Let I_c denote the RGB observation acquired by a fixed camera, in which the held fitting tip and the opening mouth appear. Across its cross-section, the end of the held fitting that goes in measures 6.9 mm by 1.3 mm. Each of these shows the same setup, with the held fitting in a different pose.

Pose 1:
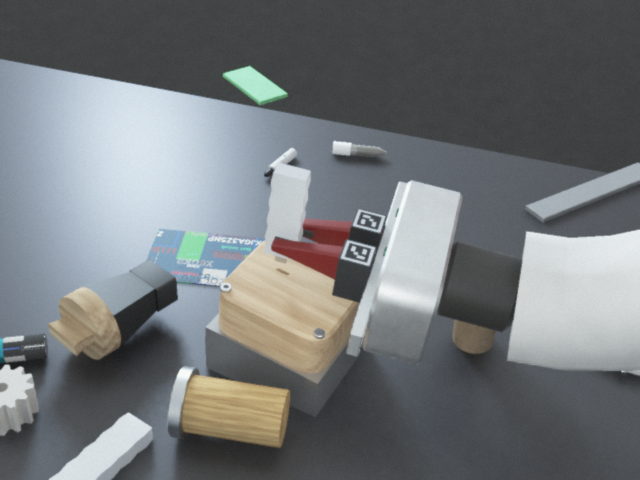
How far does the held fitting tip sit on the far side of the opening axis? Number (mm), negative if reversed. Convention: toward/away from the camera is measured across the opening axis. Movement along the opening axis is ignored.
-1.2
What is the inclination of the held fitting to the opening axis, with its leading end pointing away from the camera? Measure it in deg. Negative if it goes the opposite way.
0
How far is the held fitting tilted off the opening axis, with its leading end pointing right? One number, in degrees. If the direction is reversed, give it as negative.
0
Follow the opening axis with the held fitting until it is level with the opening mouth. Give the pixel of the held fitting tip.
x=279, y=272
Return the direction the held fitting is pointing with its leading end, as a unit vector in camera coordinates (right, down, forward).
[-0.12, 0.76, 0.64]
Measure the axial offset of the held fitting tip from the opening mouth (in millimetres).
8.3 mm

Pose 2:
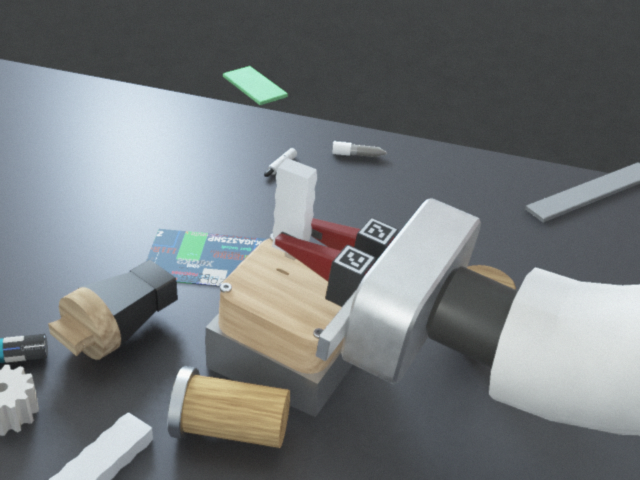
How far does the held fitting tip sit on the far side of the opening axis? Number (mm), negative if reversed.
-1.5
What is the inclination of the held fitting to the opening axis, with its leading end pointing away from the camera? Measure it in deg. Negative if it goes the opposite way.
1
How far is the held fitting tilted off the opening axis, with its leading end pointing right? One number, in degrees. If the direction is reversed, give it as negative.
2
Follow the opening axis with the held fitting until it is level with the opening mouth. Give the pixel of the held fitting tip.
x=287, y=273
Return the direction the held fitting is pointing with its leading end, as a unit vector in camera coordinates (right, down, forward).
[-0.08, 0.74, 0.66]
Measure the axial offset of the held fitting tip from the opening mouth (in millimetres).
12.1 mm

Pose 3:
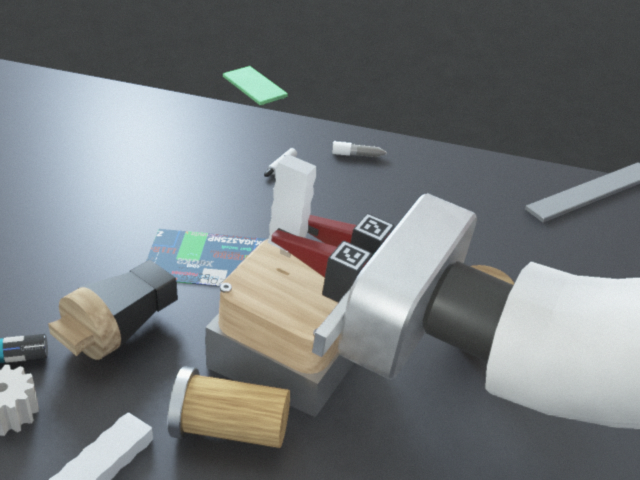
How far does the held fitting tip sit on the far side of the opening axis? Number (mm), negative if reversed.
0.0
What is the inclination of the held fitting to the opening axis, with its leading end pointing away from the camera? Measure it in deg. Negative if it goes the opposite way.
0
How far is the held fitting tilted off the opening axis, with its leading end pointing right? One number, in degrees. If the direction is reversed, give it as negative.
0
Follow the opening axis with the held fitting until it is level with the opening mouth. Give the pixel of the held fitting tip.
x=282, y=271
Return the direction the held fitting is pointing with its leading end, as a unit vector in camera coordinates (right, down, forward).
[-0.12, 0.76, 0.64]
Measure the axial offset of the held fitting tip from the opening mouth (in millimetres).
12.4 mm

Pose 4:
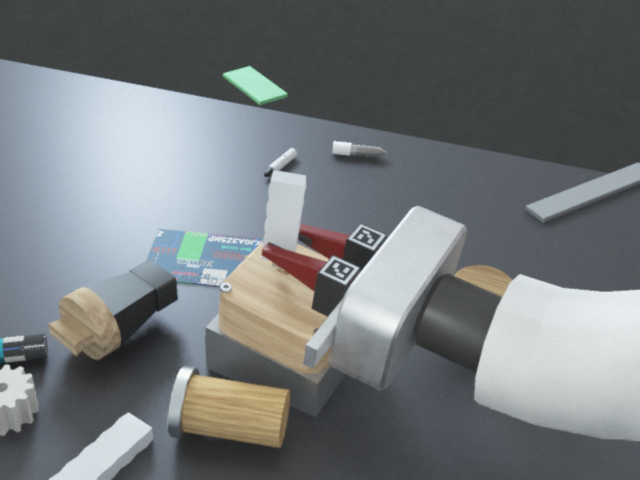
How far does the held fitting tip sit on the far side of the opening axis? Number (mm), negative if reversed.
-0.3
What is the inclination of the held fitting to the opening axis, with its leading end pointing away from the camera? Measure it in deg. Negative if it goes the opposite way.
0
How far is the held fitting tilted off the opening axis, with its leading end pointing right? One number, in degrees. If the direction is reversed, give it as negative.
0
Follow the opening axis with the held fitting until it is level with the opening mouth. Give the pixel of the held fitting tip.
x=276, y=271
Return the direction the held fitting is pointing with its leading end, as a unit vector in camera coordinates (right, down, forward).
[-0.12, 0.76, 0.64]
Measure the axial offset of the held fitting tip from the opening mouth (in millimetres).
3.4 mm

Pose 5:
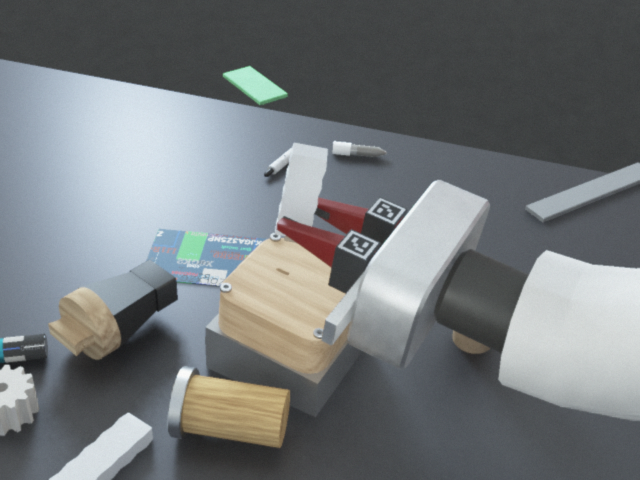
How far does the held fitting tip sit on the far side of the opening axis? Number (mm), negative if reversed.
-3.2
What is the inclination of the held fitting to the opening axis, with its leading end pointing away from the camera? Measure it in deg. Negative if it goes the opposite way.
3
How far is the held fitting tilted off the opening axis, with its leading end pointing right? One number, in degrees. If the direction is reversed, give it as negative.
-4
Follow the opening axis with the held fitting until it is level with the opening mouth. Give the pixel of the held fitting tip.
x=285, y=275
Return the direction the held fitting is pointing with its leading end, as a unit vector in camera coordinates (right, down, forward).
[-0.18, 0.71, 0.68]
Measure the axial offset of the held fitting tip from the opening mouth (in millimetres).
25.8 mm

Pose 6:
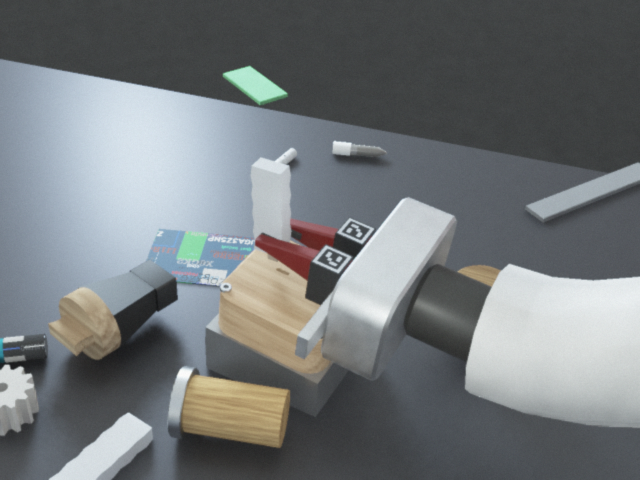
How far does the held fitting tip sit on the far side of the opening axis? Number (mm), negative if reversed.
2.7
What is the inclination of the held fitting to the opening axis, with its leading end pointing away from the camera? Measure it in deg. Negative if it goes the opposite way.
-3
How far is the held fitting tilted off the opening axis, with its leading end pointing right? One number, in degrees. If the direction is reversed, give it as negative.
7
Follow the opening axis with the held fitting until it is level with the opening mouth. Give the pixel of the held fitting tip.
x=272, y=266
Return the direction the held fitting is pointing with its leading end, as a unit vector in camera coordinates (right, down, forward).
[-0.01, 0.80, 0.60]
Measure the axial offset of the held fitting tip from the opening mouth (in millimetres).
5.4 mm

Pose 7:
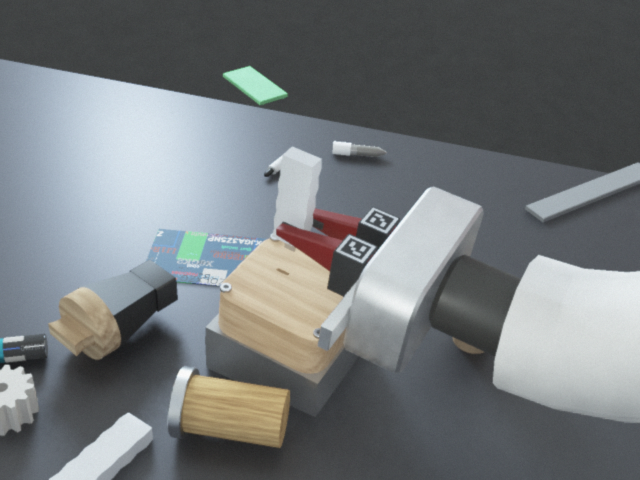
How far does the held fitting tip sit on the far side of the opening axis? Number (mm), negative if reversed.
-1.0
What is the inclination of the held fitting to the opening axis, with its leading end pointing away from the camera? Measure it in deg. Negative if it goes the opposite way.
0
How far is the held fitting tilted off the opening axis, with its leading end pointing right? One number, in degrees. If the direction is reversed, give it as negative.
0
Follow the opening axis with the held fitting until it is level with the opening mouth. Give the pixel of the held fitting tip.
x=286, y=273
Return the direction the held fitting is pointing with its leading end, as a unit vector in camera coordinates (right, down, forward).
[-0.12, 0.76, 0.64]
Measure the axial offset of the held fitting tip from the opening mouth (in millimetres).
18.1 mm

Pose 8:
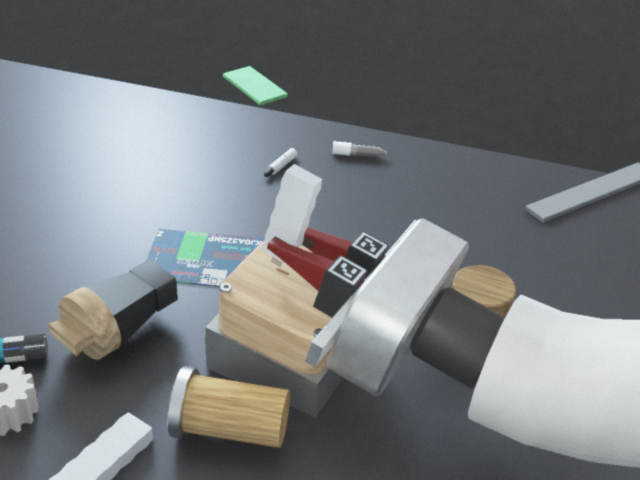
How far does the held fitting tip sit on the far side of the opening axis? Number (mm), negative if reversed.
-1.6
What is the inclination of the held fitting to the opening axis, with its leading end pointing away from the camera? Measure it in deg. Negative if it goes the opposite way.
-2
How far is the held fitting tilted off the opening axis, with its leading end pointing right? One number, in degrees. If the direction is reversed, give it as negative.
-8
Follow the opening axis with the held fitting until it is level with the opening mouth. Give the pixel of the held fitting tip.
x=274, y=272
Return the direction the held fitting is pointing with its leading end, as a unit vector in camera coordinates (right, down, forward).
[-0.27, 0.75, 0.60]
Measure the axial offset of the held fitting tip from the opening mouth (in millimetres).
6.4 mm
